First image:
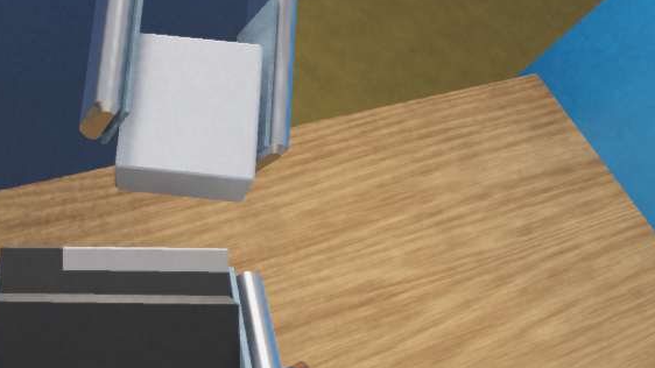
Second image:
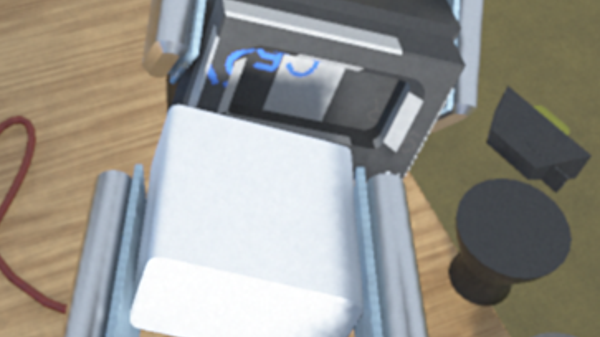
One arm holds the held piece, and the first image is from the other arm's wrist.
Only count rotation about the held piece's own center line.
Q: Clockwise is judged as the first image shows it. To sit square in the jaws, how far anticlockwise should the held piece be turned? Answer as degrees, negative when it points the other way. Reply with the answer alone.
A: -17.3
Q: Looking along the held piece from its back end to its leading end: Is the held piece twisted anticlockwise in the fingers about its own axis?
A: no
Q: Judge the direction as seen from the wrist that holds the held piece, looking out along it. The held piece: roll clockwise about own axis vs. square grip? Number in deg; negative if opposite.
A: +17.3
